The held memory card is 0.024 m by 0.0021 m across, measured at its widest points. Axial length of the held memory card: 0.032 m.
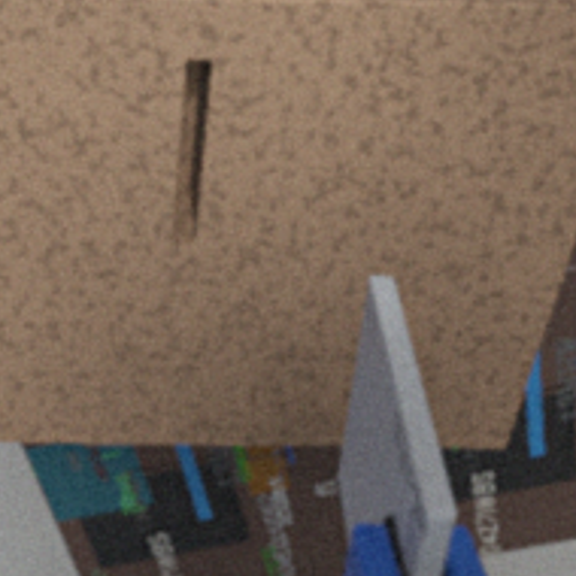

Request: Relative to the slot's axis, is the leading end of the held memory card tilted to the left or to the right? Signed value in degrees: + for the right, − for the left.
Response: 1.5
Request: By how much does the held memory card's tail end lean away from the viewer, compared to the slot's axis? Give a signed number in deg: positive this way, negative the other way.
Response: -5.5
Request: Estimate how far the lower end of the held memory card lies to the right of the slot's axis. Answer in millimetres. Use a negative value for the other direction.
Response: 13.6
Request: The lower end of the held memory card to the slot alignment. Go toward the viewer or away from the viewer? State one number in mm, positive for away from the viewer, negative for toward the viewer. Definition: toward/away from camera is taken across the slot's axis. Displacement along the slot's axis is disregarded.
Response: -3.3
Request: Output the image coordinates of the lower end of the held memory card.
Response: (363, 382)
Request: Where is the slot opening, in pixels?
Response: (191, 156)
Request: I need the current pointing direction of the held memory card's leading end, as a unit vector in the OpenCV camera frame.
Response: [0.02, -0.62, 0.79]
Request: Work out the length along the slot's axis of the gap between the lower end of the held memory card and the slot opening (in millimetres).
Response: 40.3 mm
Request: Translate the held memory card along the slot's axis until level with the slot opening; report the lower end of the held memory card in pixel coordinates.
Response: (309, 156)
